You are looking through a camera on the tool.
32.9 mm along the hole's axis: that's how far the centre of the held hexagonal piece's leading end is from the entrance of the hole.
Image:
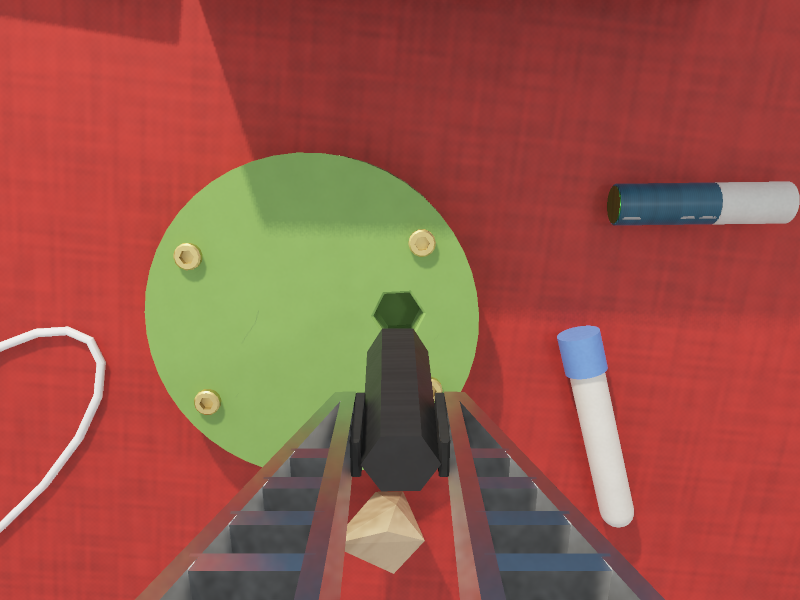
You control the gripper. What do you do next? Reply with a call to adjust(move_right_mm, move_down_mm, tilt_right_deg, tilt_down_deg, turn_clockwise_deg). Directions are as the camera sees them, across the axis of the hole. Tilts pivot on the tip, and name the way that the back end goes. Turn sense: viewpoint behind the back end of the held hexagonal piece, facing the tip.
adjust(0.0, 0.8, -1, -14, -3)
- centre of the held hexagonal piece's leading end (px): (397, 351)
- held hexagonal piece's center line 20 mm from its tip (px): (399, 413)
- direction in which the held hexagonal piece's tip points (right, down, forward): [-0.02, -0.44, 0.90]
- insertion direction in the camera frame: [0.00, -0.22, 0.98]
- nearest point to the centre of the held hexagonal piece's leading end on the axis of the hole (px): (397, 355)
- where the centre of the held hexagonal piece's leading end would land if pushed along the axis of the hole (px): (398, 311)
